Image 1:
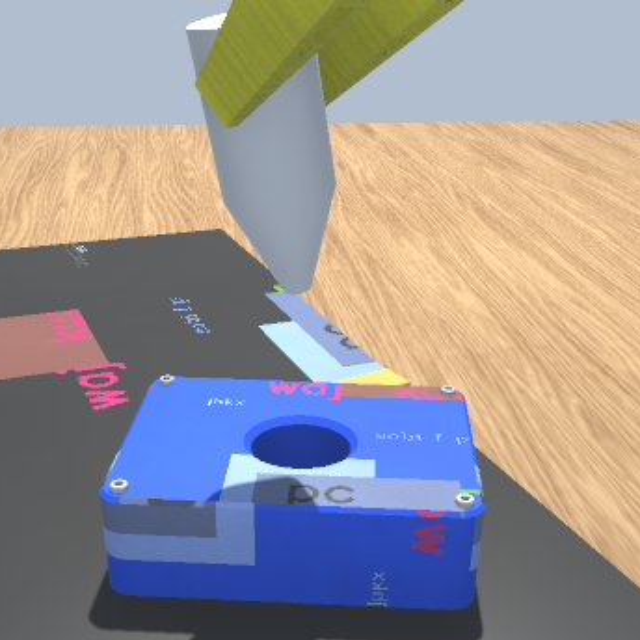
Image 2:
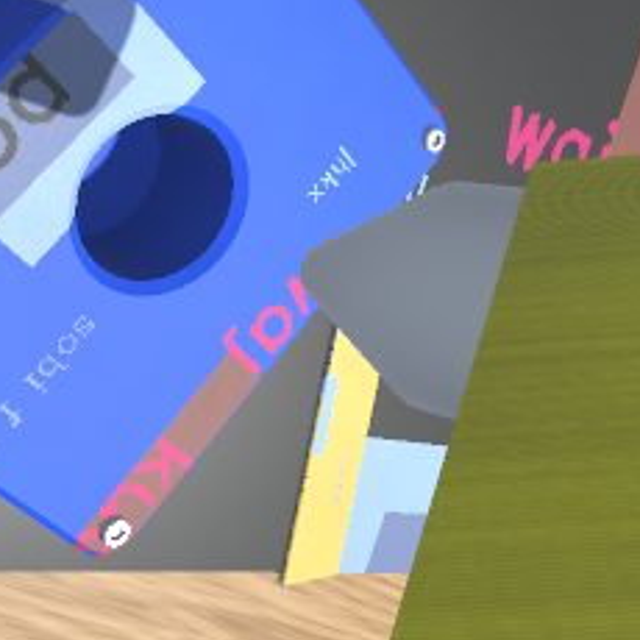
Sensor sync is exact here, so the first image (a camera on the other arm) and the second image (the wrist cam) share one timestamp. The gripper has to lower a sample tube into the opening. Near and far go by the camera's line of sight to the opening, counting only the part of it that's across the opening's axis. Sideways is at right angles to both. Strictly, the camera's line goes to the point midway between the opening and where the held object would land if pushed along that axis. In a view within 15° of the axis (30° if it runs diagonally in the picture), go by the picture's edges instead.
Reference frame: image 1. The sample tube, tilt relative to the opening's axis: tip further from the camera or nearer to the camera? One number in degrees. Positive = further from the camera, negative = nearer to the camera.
2
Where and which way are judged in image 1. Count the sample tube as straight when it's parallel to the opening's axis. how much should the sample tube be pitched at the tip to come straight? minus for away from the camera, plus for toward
+2°
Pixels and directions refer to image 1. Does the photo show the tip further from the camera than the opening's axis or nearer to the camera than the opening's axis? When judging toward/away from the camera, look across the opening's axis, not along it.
nearer
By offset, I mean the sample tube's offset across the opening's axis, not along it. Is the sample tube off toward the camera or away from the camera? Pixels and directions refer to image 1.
toward the camera
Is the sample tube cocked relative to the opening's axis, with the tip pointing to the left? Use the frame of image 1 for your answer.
no
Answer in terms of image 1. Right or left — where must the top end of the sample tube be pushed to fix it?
It must be pushed to the right.
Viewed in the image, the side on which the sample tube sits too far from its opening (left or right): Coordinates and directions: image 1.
Left
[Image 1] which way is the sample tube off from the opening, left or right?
left
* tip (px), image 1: (297, 289)
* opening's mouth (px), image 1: (300, 440)
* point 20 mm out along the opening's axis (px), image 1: (301, 375)
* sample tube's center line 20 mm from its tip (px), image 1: (283, 212)
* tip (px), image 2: (319, 270)
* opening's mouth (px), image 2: (164, 200)
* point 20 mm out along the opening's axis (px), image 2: (227, 233)
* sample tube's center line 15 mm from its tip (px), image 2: (396, 284)
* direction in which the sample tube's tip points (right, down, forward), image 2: [-0.74, 0.00, 0.67]
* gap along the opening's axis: 4.48 cm
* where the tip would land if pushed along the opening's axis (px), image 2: (162, 189)
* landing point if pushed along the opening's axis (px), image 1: (296, 443)
